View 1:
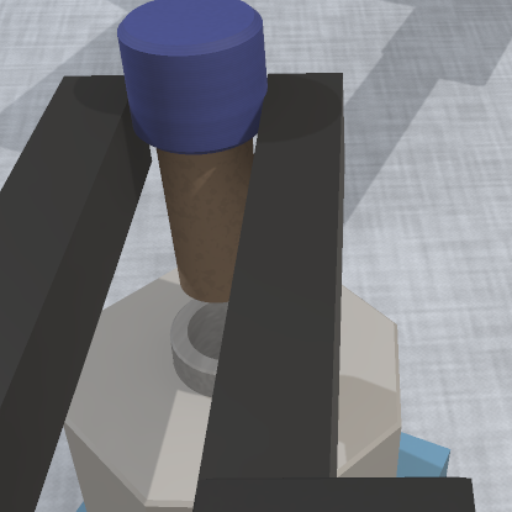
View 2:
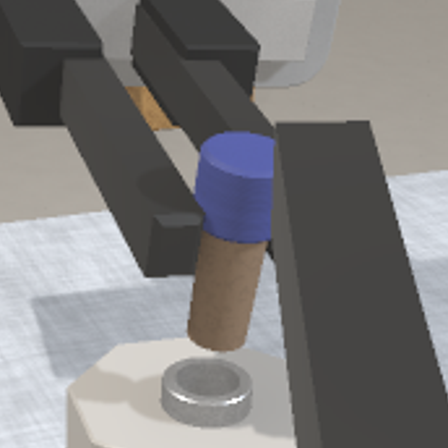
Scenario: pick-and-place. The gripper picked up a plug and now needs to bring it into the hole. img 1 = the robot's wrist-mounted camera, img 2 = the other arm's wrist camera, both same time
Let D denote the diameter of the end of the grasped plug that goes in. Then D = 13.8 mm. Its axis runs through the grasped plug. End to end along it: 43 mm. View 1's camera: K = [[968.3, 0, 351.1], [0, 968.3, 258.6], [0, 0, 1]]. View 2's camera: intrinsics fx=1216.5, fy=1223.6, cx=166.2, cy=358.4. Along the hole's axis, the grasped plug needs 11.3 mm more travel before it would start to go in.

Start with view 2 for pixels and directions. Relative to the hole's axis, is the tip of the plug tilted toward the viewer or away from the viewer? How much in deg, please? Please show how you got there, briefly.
Tip at (216, 334)
30 mm back along its center line: (238, 211)
If it were straight, that would be at (227, 205)
The difference has a component of 4.3 px toward the viewer
At about 1.94 px/mm, that's 4.3 / 1.94 = 2.2 mm
Its tail end leans asin(2.2 / 30) = 4° that way, so its tip points away from the viewer
Answer: 4° away
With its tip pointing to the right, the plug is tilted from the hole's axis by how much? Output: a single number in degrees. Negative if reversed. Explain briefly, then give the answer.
Tip at (216, 334)
30 mm back along its center line: (238, 211)
If it were straight, that would be at (227, 205)
The difference has a component of 11.7 px to the right
At about 4.92 px/mm, that's 11.7 / 4.92 = 2.4 mm
Its tail end leans asin(2.4 / 30) = 5° that way, so its tip points to the left
Answer: -5
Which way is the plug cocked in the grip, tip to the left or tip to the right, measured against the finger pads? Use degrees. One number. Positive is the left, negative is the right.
0
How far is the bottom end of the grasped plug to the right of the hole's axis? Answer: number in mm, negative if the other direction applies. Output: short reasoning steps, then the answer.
Tip at (216, 334), hole at (207, 379)
Gap along the axis ≈ 11.3 mm
Pushed straight in, it lands at (212, 379)
Its miss has a component of 4.8 px to the right
Scale that way ≈ 4.52 px/mm
Offset = 4.8 / 4.52 = 1.1 mm
Answer: +1.1
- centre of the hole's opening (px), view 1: (230, 328)
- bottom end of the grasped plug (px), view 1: (221, 277)
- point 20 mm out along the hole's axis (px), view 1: (223, 237)
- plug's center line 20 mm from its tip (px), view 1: (207, 169)
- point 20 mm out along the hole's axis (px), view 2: (214, 298)
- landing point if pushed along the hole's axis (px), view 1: (225, 326)
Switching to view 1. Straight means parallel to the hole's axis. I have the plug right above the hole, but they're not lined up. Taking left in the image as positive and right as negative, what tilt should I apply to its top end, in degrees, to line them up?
-2°
